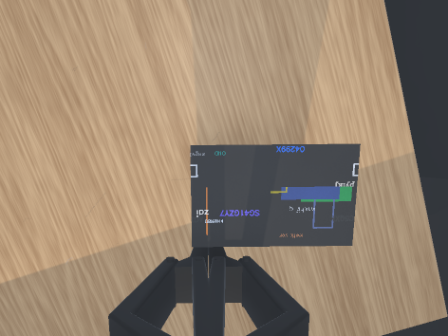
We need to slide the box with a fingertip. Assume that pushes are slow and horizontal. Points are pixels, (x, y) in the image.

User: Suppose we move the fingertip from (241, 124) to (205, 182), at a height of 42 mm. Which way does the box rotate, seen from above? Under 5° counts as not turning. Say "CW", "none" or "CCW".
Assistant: CCW
